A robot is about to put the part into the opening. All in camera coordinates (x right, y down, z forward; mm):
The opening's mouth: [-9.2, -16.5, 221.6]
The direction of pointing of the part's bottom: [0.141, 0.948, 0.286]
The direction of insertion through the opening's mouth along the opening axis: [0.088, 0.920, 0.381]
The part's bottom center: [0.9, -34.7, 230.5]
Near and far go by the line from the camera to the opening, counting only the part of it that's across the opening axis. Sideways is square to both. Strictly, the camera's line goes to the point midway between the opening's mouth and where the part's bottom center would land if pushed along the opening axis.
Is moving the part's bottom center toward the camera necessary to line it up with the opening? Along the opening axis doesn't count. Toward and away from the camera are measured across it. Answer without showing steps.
Yes
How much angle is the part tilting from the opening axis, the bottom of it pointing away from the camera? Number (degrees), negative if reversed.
-6
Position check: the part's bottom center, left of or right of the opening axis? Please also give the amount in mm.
Right, 12 mm
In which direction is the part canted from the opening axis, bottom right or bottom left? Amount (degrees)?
Right, 3 deg
